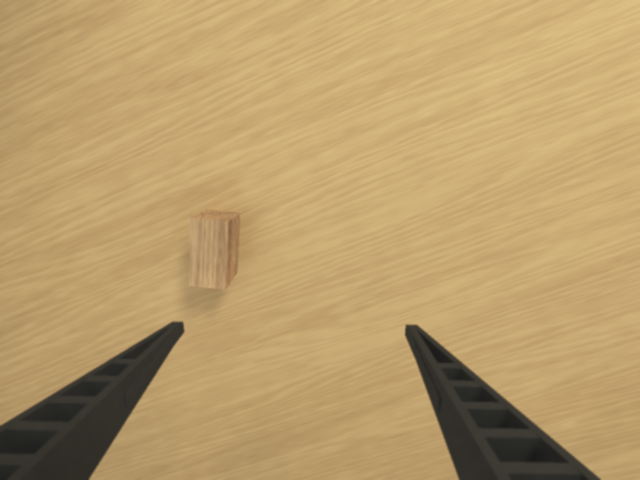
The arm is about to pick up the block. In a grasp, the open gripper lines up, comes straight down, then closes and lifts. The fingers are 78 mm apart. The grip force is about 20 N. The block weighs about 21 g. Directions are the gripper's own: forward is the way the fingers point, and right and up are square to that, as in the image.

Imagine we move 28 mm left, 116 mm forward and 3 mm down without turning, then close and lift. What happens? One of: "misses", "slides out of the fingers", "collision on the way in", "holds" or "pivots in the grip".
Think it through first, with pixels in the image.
Open fingertips: [213, 242] and [324, 243]
Their height above the table: 14 mm
Way in: a finger hits the block at [204, 252].
Answer: collision on the way in
